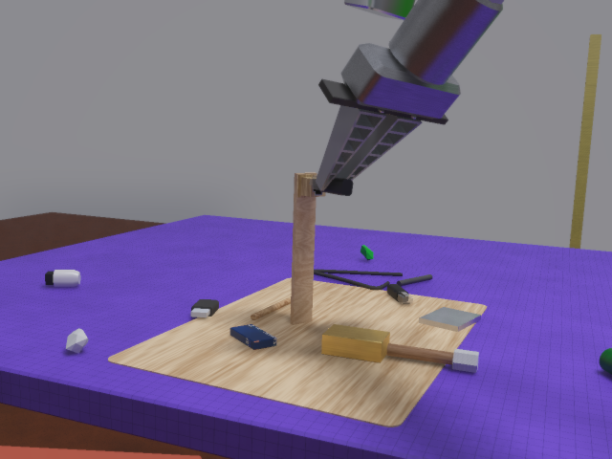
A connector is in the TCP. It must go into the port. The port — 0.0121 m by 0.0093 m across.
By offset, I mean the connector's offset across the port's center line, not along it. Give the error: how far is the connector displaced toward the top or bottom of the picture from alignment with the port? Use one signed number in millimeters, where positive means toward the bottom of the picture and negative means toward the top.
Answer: -4.1 mm
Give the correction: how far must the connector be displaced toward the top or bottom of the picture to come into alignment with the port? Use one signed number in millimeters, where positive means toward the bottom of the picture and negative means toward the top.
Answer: +4.1 mm
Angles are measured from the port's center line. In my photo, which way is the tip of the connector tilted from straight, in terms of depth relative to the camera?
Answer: Away from the camera
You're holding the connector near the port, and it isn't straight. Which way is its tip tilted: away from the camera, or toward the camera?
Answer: away
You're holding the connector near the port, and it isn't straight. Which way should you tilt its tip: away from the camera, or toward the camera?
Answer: toward
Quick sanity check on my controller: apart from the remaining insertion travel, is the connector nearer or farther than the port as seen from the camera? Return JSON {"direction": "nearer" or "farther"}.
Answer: {"direction": "nearer"}
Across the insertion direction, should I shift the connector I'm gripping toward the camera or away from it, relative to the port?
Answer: I should shift it away from the camera.
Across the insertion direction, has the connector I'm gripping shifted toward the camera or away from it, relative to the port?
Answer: It has shifted toward the camera.
